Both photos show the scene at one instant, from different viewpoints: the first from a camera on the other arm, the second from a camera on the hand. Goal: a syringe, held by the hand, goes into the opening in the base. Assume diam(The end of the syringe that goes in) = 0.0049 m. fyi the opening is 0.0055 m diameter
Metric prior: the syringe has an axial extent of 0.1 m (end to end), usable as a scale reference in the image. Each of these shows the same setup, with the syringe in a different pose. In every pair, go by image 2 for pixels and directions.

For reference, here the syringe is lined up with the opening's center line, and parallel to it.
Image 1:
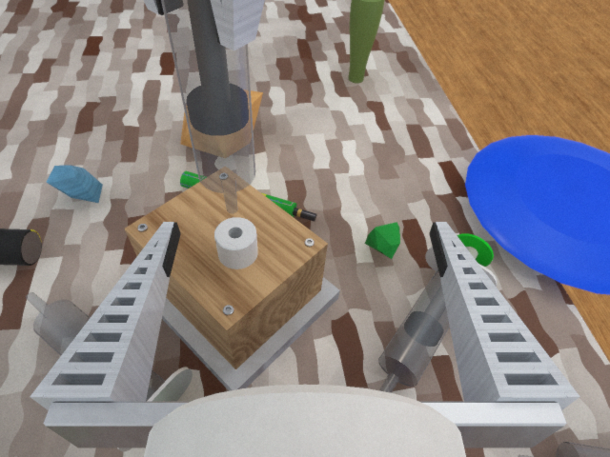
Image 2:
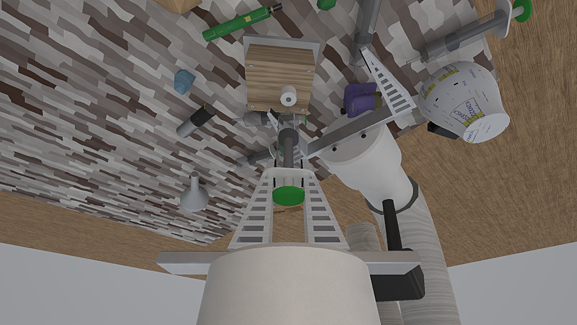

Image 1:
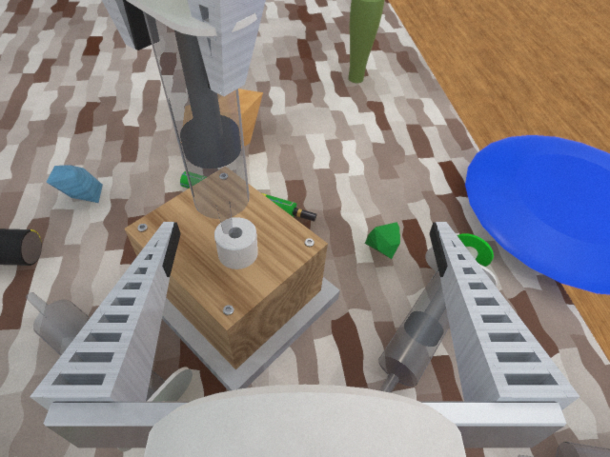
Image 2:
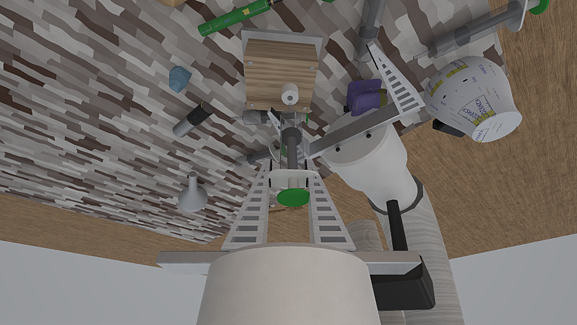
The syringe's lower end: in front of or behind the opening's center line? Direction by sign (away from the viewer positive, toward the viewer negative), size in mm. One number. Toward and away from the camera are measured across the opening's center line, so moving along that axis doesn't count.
3.6
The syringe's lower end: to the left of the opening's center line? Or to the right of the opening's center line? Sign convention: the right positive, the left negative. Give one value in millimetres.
0.0
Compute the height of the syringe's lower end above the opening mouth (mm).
5.0

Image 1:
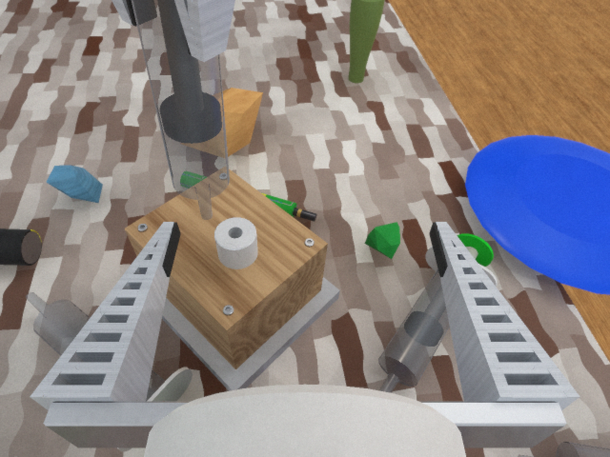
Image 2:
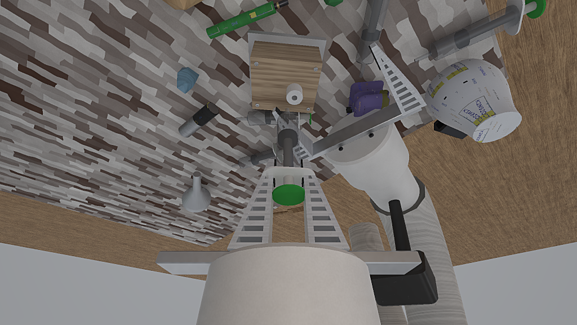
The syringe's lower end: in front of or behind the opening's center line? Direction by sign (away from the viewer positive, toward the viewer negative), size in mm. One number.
6.1
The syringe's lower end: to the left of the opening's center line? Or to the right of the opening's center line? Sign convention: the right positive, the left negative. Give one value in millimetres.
-7.2
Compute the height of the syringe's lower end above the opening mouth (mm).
10.1

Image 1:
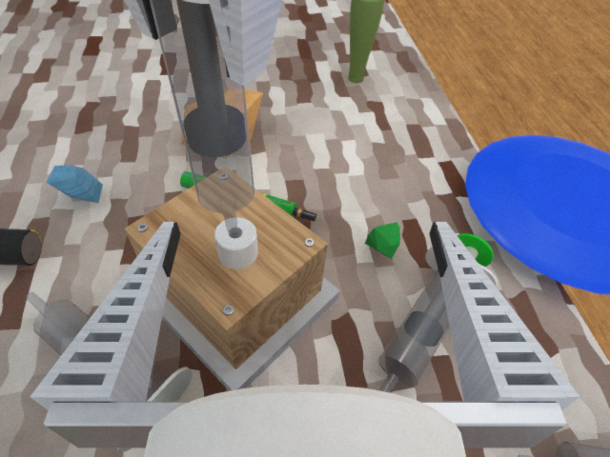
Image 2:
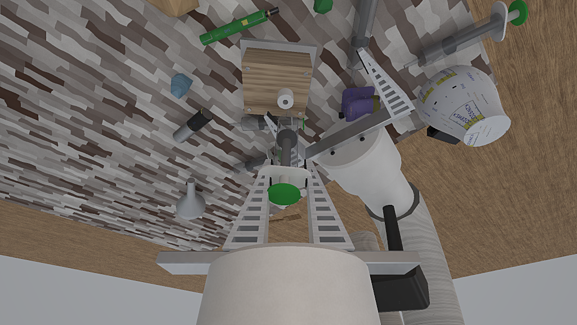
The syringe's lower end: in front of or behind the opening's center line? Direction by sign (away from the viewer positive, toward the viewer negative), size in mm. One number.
4.0
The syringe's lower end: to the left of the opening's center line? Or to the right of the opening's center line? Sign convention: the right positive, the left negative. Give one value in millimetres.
3.4
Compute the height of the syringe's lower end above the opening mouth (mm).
9.0
